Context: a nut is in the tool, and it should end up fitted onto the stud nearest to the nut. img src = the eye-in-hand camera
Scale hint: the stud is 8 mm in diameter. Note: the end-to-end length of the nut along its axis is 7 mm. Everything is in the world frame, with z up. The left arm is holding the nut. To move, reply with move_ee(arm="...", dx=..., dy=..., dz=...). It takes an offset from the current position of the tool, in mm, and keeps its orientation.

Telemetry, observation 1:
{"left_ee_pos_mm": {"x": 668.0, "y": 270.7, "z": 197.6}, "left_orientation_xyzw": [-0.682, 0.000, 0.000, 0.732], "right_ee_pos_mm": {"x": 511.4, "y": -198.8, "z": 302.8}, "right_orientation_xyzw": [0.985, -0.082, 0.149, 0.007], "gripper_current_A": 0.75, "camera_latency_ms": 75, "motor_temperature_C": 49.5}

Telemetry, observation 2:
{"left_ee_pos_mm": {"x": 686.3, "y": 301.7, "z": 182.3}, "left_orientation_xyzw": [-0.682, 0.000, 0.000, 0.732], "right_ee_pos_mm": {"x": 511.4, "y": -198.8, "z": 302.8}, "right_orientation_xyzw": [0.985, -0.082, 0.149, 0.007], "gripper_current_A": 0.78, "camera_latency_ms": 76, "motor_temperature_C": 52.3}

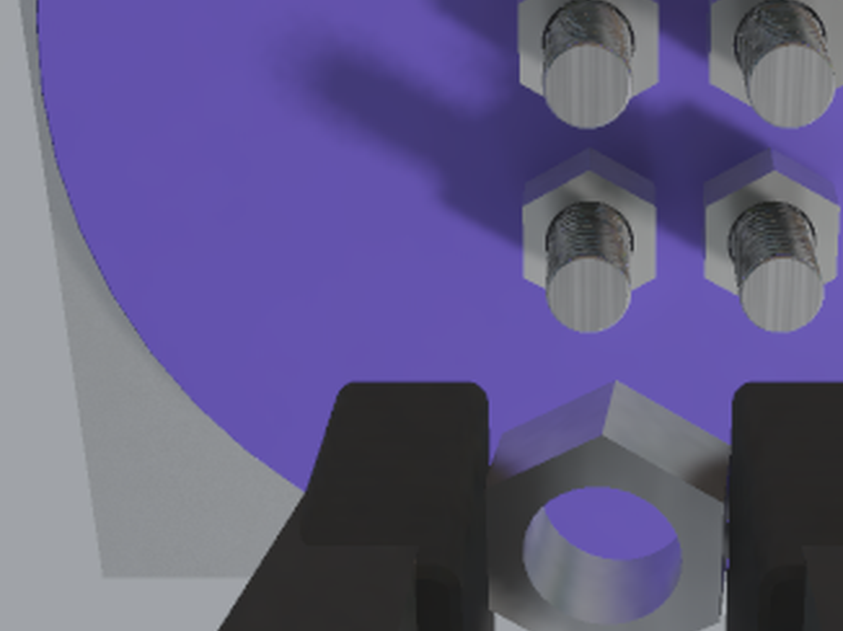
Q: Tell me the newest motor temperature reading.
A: 52.3 C
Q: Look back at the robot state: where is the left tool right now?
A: {"x": 686.3, "y": 301.7, "z": 182.3}
